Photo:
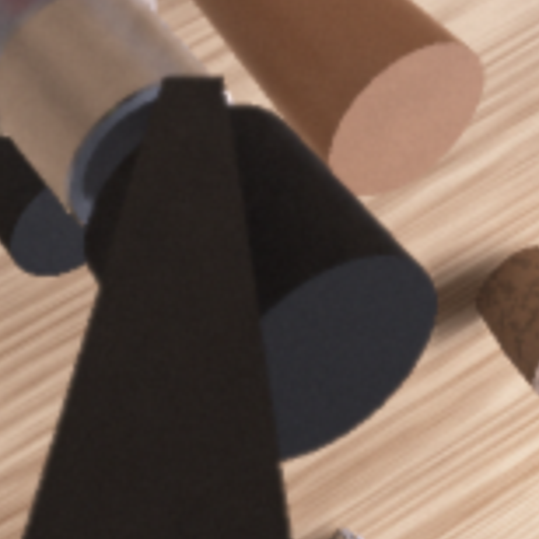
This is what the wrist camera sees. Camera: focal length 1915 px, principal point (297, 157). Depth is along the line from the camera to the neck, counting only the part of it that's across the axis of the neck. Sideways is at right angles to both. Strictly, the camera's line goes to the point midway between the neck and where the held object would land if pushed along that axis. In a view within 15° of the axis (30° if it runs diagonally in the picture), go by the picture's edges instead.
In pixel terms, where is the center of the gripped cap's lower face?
(192, 202)
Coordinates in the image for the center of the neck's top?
(153, 157)
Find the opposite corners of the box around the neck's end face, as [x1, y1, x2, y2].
[66, 77, 237, 234]
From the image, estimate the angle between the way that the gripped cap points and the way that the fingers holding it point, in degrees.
31
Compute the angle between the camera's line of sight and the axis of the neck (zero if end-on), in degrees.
53
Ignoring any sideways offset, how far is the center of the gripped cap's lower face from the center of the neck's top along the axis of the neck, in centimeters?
0.7 cm
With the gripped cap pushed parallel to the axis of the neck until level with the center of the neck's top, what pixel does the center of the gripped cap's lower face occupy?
(153, 157)
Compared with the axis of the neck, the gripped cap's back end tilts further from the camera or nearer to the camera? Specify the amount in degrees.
4° nearer
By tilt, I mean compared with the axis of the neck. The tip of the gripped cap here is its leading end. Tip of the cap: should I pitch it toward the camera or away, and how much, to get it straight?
Toward, 4°
